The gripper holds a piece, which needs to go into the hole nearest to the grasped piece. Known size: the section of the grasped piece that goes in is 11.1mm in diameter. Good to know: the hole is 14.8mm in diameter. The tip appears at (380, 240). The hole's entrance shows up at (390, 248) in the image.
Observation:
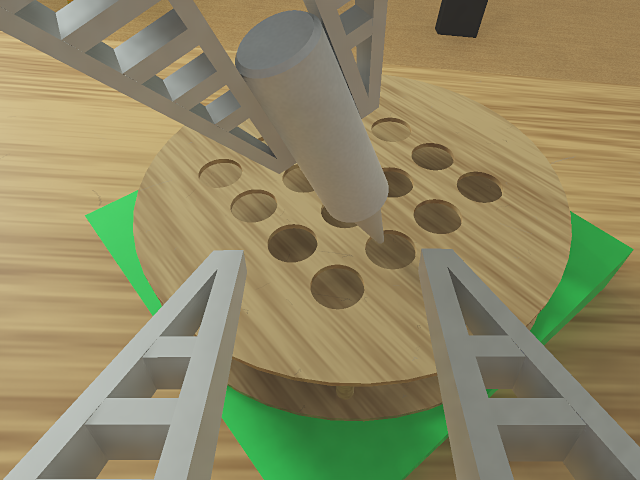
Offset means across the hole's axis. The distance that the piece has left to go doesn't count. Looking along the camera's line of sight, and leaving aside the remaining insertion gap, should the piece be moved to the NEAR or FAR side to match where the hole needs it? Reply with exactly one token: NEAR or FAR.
NEAR
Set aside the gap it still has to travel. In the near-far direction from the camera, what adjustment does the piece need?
Move it nearer the camera.
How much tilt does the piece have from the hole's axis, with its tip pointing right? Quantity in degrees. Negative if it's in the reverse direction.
18
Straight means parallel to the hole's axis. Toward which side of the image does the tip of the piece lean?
Right
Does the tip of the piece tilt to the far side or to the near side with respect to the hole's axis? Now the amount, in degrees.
Far side, 12°
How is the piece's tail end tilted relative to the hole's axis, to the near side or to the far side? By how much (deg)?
Near side, 12°
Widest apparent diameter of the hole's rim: 52 px
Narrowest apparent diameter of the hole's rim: 39 px
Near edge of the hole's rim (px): (388, 269)
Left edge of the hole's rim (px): (365, 245)
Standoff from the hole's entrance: 2.0 mm
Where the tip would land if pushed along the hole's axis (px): (379, 244)
